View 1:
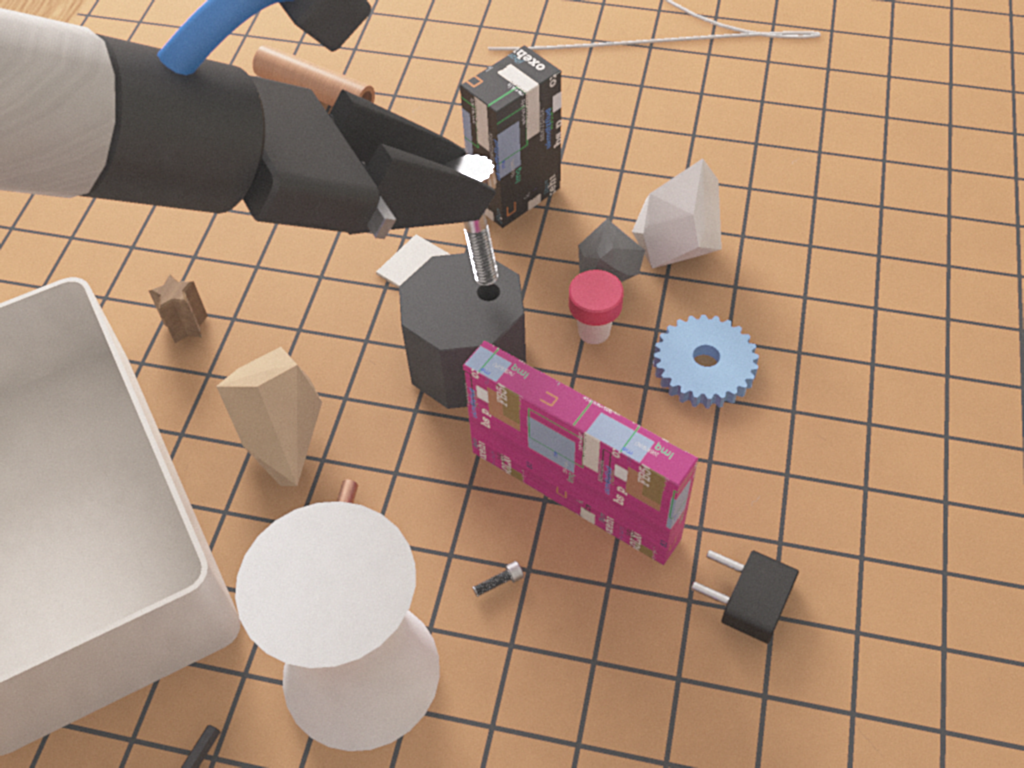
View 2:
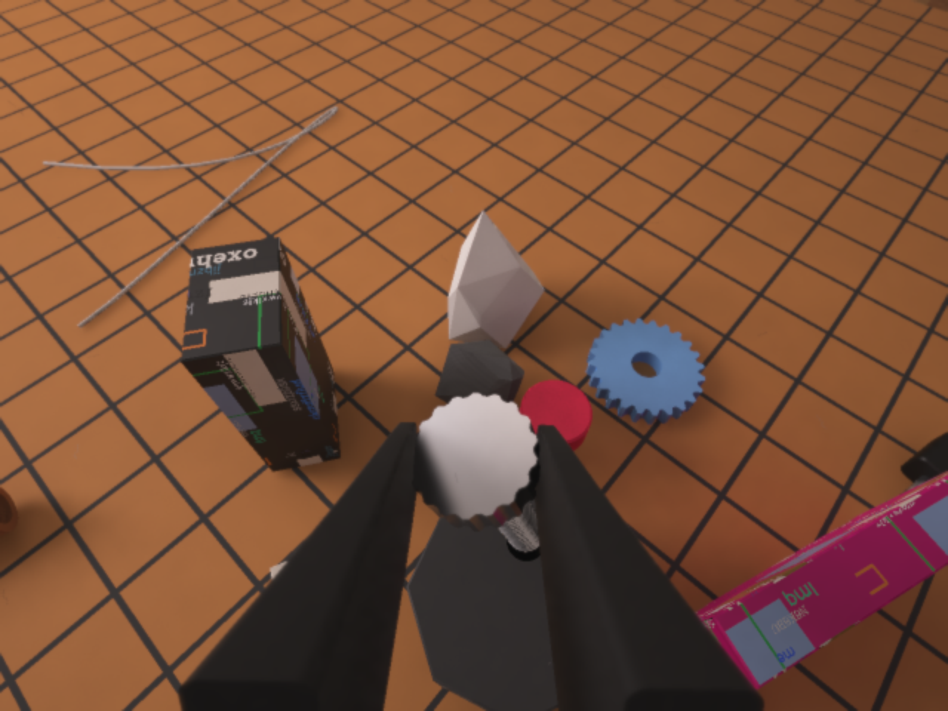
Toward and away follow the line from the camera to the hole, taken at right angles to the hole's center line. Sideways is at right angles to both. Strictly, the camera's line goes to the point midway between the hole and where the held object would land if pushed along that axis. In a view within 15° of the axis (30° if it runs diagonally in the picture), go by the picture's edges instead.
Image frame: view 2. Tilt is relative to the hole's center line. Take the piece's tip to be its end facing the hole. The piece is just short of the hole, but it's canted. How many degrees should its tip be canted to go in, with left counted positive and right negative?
+14°
